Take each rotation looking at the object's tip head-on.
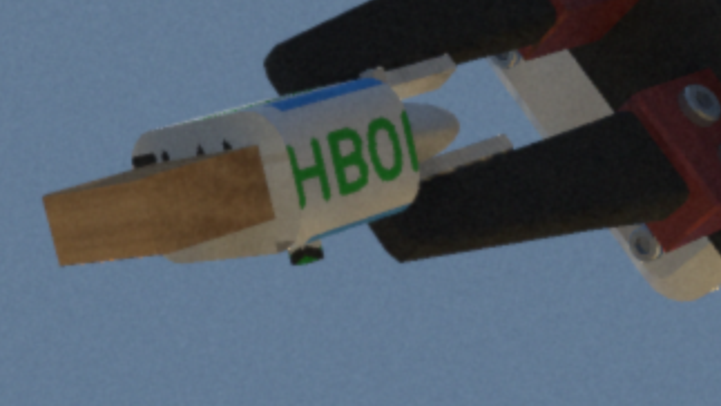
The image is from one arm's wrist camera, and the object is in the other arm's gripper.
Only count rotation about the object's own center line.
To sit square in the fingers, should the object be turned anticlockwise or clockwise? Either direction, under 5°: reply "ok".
Anticlockwise
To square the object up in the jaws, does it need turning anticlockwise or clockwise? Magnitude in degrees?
Anticlockwise, 29°
